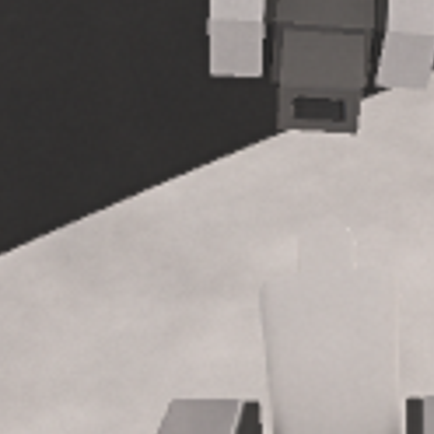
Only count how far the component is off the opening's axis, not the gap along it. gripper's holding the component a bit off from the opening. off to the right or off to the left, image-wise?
to the right

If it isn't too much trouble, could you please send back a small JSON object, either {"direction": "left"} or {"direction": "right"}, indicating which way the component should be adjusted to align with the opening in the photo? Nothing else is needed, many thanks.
{"direction": "left"}

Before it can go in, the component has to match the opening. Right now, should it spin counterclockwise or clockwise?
clockwise

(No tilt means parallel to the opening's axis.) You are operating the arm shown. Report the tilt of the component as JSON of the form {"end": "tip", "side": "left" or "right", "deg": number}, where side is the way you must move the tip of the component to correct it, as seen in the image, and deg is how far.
{"end": "tip", "side": "right", "deg": 2.8}

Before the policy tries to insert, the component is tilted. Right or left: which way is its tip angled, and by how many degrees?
Left, 2.8 degrees

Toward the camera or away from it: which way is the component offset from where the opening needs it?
Toward

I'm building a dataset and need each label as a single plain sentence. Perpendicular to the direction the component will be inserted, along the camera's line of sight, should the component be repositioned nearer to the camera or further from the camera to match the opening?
It should be repositioned further from the camera.
